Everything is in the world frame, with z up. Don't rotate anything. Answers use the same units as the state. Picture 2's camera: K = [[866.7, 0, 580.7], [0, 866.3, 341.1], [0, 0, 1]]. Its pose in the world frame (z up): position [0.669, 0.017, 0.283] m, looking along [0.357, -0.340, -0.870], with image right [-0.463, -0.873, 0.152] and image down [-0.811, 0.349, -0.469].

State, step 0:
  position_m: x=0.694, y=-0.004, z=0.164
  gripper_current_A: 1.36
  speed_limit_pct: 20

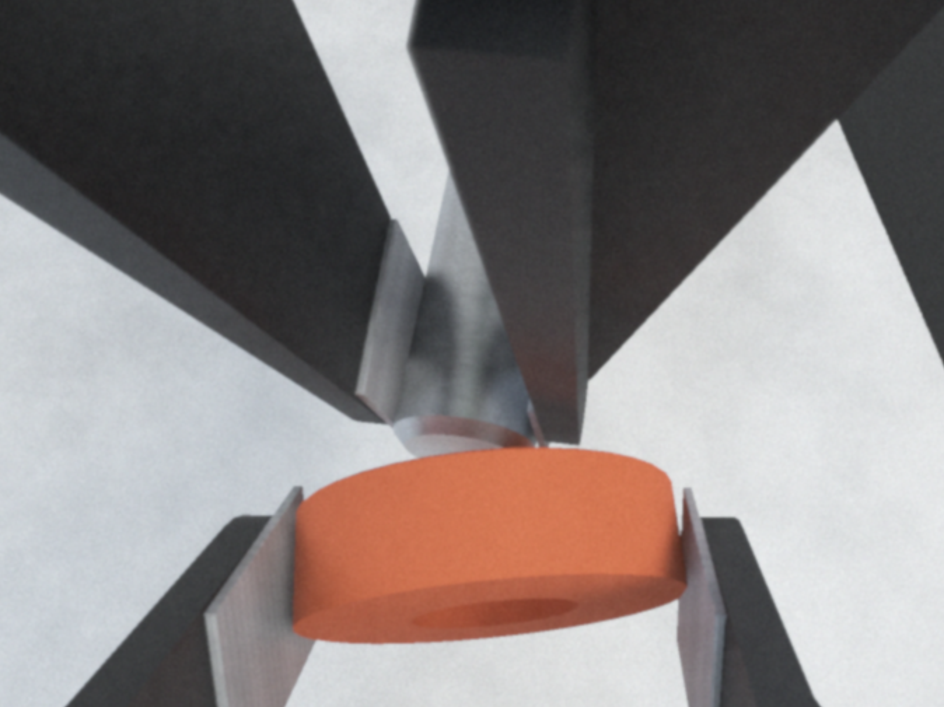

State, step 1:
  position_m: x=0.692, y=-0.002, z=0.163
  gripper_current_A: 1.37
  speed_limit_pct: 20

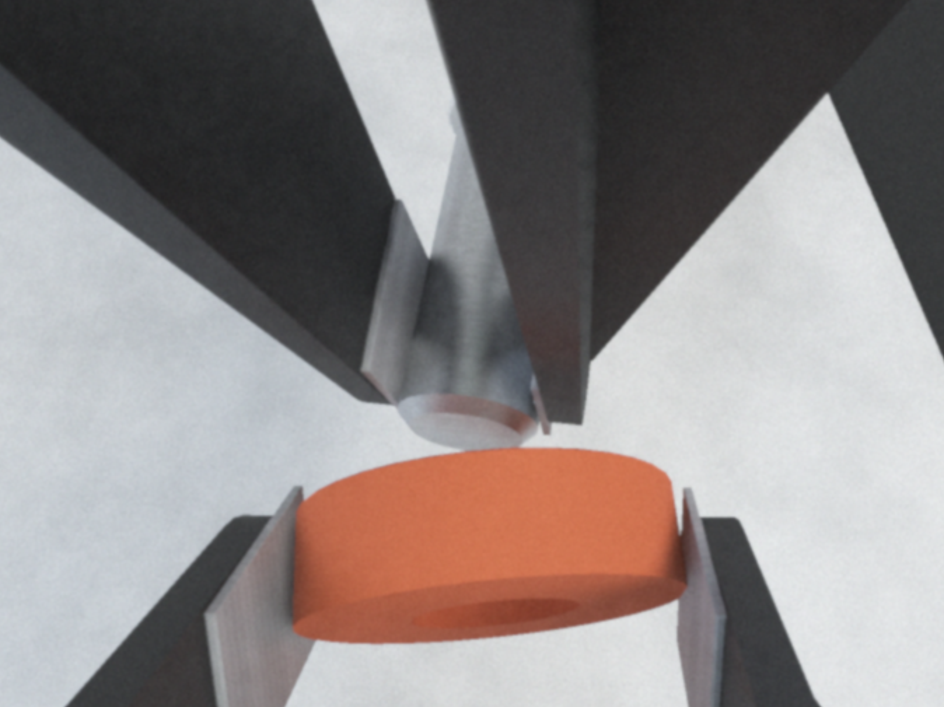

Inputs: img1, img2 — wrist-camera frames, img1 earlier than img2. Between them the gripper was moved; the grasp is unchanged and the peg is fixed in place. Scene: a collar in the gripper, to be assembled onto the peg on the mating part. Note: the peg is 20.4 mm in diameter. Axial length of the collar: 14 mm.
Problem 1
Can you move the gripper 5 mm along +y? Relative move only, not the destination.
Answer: x=0.000, y=0.005, z=0.000
